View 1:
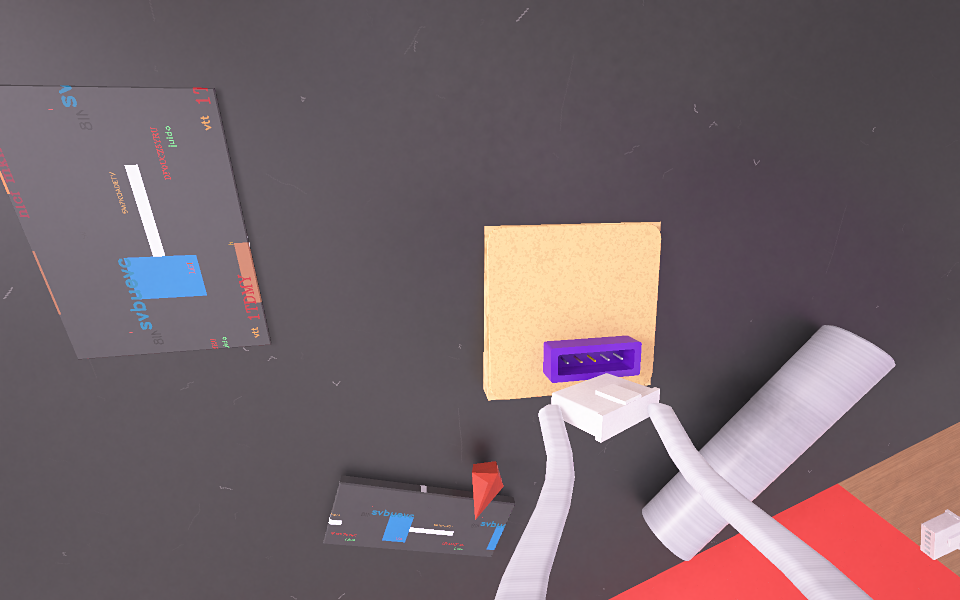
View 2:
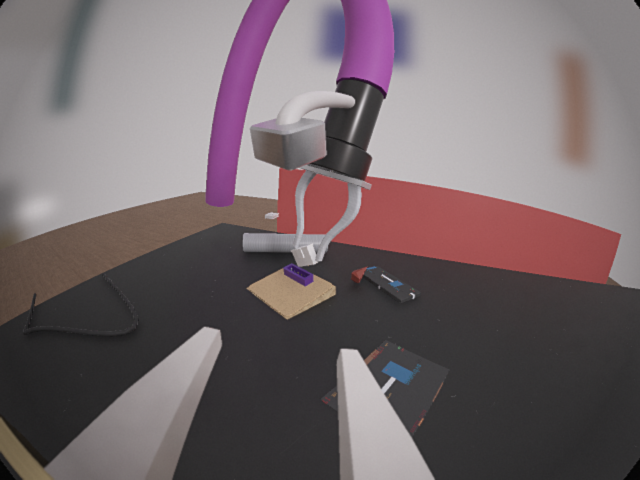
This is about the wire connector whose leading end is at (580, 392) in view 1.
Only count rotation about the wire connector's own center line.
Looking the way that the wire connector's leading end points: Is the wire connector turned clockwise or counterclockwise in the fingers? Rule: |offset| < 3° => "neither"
neither
